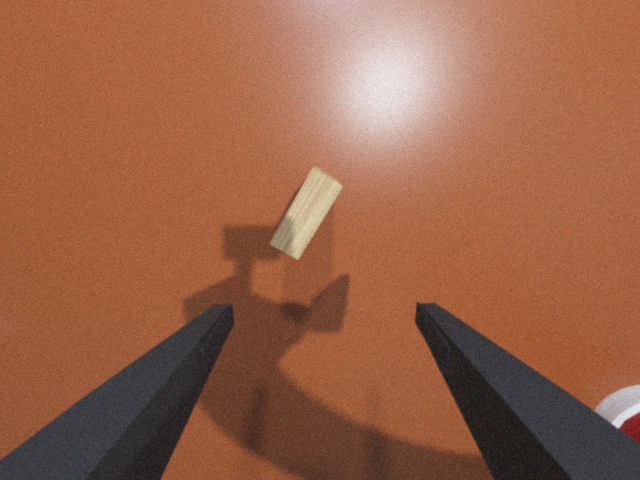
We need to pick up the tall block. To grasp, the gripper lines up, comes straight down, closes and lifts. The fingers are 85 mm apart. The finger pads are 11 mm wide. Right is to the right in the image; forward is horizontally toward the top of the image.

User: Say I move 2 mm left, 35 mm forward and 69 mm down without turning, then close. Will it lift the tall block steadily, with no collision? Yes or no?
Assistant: Yes
